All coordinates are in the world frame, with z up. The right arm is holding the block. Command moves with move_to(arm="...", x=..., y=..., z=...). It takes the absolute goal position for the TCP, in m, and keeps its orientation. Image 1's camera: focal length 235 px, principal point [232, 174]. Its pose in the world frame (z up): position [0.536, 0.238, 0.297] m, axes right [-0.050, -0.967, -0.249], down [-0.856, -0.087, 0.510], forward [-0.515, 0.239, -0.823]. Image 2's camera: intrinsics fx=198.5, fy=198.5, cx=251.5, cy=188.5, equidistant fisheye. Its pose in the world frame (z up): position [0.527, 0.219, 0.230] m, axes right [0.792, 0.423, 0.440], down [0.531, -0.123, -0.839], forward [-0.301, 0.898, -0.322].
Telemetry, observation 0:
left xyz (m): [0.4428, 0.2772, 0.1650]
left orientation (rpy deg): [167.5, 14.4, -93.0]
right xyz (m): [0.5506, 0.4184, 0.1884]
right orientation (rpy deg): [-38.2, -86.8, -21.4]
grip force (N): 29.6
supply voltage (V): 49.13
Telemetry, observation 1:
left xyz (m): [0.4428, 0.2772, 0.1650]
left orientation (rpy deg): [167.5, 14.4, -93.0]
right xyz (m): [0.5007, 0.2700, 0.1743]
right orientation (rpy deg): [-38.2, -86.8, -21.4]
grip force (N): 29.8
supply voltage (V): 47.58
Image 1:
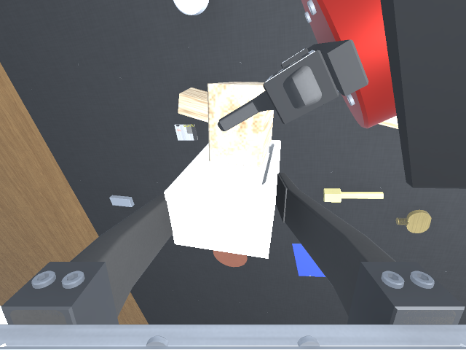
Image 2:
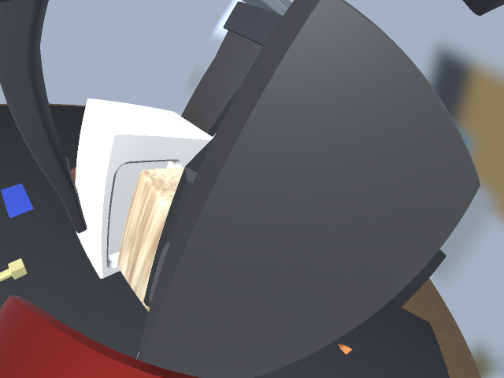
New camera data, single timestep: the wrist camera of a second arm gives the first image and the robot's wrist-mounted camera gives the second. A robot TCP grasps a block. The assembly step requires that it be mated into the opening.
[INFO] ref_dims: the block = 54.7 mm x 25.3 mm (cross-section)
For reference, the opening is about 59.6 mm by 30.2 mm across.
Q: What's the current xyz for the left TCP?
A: [0.4428, 0.2772, 0.1650]
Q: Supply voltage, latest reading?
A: 47.58 V
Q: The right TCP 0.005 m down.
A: move_to(arm="right", x=0.5007, y=0.2700, z=0.1693)
